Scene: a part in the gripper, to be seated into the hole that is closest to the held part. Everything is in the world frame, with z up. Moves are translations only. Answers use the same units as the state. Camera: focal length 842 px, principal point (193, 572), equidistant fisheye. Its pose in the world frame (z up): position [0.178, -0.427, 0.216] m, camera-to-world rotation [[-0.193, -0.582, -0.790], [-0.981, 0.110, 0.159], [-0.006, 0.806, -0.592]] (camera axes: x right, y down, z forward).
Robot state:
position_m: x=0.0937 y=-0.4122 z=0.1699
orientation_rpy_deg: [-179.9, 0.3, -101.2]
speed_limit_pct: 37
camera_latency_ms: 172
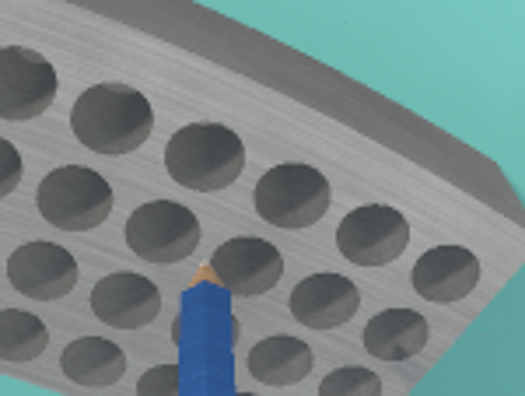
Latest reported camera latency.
172 ms
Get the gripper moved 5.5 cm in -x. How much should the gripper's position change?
x=-0.0550 y=0.0000 z=0.0000
